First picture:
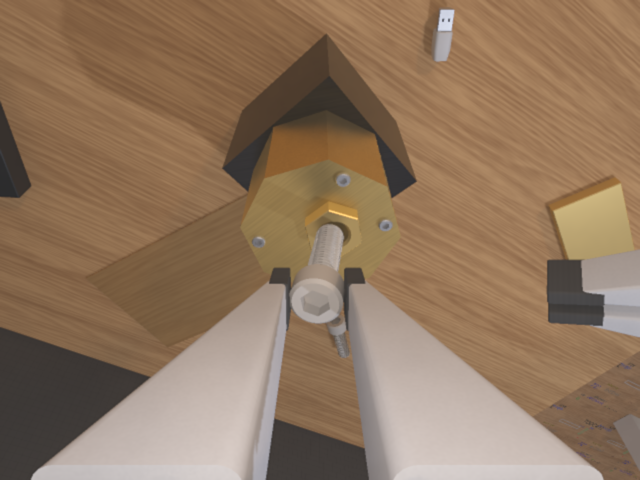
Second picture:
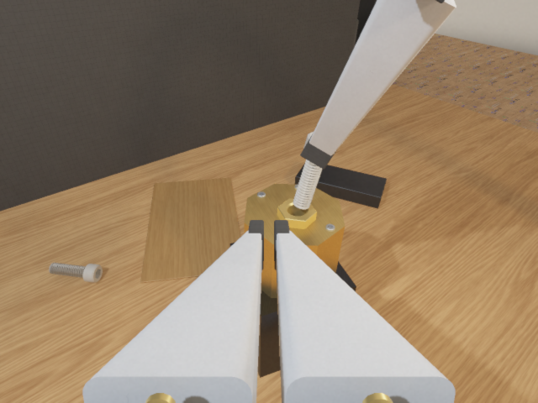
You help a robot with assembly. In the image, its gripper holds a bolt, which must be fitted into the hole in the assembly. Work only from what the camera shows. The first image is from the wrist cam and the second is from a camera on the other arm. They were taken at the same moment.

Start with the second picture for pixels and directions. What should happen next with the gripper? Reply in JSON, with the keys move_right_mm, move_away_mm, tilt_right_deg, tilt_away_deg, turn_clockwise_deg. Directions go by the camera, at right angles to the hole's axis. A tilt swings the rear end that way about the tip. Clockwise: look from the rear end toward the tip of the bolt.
{"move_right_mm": -2.4, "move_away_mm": -1.4, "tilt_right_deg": -11, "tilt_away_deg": -5, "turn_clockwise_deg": 0}
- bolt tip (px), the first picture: (329, 235)
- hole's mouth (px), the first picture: (333, 235)
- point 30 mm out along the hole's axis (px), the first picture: (336, 281)
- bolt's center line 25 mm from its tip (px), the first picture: (323, 265)
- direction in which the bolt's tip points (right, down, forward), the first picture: [0.12, -0.47, 0.87]
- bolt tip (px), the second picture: (301, 204)
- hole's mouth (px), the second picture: (297, 209)
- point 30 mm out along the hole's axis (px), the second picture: (300, 171)
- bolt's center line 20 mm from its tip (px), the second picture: (309, 179)
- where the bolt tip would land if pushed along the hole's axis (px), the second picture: (300, 208)
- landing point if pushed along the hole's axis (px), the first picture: (329, 231)
